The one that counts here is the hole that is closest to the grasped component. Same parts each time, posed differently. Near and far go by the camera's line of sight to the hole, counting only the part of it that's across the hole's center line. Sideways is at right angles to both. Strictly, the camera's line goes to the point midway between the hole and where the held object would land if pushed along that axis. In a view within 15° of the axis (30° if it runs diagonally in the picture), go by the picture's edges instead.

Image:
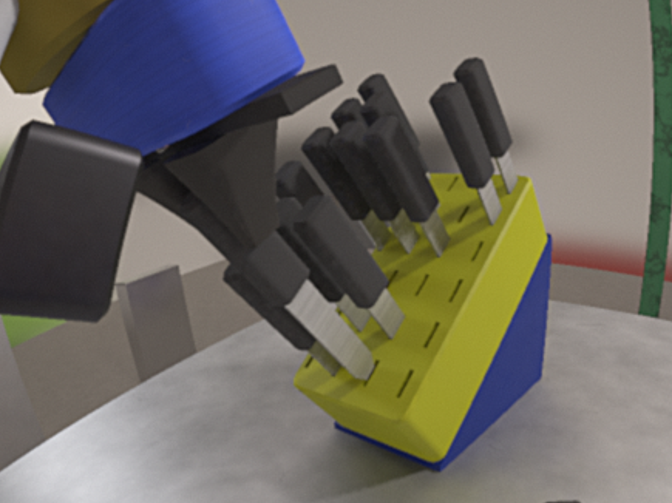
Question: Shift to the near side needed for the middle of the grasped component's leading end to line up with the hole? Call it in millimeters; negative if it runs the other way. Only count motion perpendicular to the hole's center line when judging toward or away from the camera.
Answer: 0.3

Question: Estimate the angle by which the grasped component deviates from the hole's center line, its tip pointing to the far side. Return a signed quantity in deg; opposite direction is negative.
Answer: 0
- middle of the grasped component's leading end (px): (370, 372)

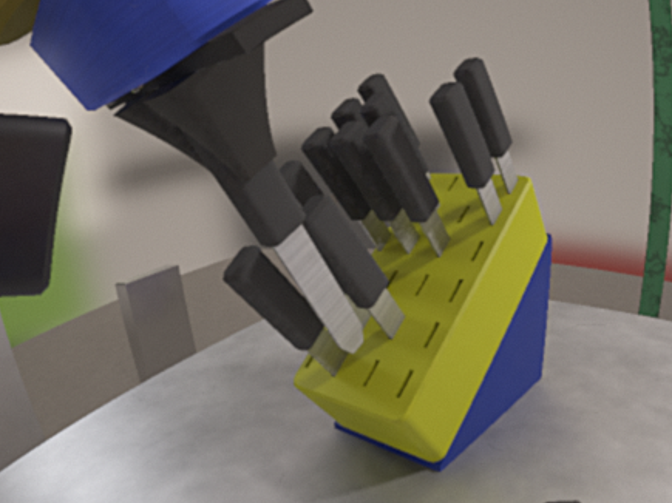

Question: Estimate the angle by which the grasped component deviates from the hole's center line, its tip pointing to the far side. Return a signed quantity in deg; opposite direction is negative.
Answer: -3
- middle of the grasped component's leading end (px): (357, 347)

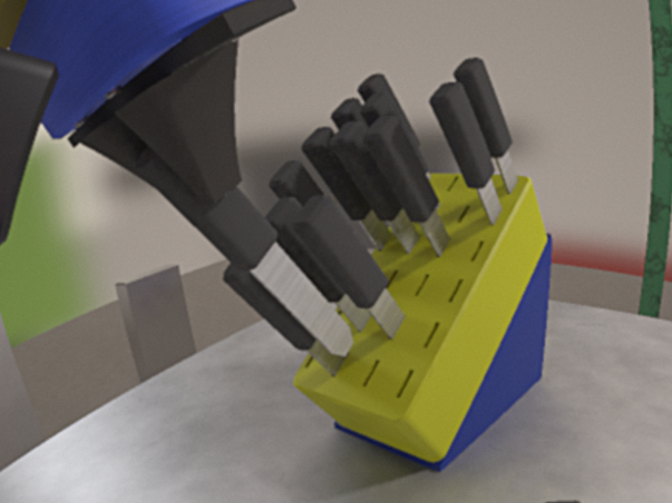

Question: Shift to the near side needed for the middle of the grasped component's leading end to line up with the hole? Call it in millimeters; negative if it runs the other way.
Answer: 0.0

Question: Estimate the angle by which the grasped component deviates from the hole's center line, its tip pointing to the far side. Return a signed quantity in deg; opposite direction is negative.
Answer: 0
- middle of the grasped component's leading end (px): (348, 349)
